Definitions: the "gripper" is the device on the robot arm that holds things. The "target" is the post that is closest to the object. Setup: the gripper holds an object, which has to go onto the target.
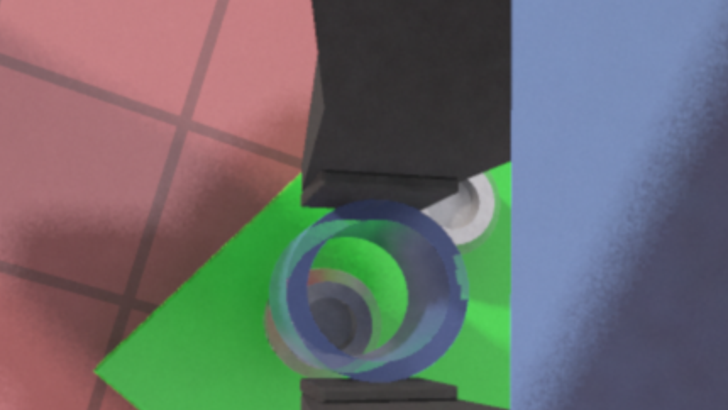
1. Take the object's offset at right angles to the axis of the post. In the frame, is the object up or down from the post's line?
It's up from the line in the frame.

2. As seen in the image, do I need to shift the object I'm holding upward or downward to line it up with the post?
downward

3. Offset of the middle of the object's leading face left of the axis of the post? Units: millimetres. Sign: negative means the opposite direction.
-2.3

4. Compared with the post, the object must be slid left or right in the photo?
Left

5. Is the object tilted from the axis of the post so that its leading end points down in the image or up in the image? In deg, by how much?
4° down

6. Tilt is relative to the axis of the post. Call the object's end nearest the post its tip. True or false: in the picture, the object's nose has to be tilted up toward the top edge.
True
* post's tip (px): (328, 325)
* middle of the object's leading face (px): (348, 296)
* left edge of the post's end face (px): (282, 326)
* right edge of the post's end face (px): (372, 324)
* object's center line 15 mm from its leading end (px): (365, 293)
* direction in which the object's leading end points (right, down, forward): [-0.36, -0.01, 0.93]
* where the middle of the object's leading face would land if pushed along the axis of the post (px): (343, 295)
